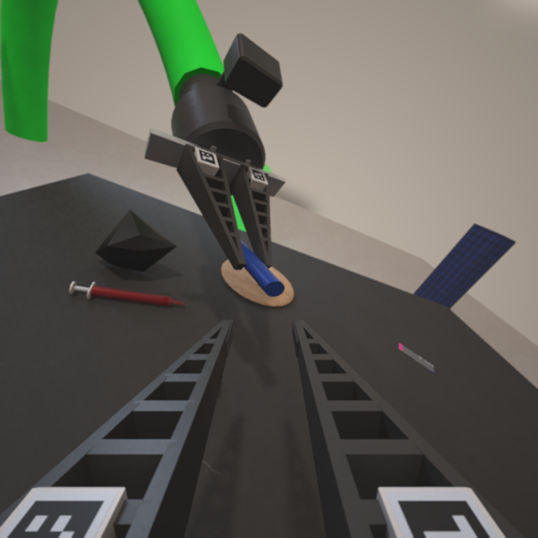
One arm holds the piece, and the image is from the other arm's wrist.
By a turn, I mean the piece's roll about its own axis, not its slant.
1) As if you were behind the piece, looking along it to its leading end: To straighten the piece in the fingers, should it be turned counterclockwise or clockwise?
Clockwise
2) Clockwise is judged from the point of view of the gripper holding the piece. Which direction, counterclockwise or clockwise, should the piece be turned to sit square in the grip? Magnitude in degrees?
17° clockwise
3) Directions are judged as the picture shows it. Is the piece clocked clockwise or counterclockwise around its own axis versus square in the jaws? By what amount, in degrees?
17° clockwise
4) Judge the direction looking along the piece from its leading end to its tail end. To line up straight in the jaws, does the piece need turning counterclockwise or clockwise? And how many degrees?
17° counterclockwise
